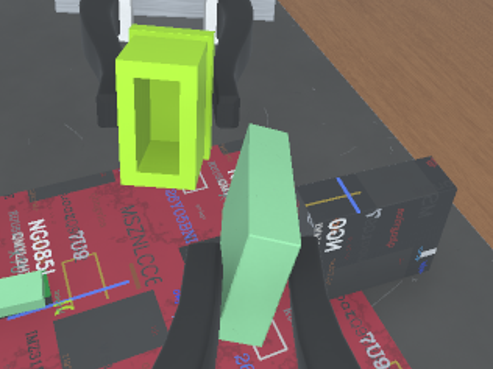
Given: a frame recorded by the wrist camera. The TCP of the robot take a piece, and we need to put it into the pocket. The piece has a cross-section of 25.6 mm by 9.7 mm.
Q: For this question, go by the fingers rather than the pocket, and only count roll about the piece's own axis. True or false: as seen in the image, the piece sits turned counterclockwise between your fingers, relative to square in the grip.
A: False
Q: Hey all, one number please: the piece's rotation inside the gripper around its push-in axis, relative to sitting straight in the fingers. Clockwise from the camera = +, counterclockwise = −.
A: 19.3°
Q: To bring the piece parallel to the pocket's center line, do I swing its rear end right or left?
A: Left
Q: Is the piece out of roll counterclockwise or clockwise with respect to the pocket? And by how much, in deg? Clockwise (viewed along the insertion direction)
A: 12.2° clockwise
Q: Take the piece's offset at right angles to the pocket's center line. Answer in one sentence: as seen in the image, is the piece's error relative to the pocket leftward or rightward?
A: Its error is rightward.
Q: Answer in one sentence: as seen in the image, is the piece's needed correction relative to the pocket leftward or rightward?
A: Its needed correction is leftward.
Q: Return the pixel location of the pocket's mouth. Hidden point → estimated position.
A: x=157, y=128
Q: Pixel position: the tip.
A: x=254, y=171
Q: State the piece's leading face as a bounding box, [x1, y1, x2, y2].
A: [222, 122, 287, 216]
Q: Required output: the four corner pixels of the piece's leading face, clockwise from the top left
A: x=249, y=122, x=287, y=132, x=258, y=216, x=222, y=208
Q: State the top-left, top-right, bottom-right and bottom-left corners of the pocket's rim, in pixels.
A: x=133, y=77, x=179, y=81, x=179, y=175, x=136, y=172
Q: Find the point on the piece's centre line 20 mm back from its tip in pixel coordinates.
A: x=254, y=217
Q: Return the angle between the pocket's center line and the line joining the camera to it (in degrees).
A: 28.3
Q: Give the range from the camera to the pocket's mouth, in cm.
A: 16.3 cm
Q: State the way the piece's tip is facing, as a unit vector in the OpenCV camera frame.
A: [-0.07, -0.46, 0.88]
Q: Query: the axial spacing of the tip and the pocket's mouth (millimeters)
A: 11.0
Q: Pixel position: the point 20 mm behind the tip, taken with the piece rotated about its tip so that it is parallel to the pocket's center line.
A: x=249, y=216
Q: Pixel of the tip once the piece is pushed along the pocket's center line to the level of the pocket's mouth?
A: x=256, y=151
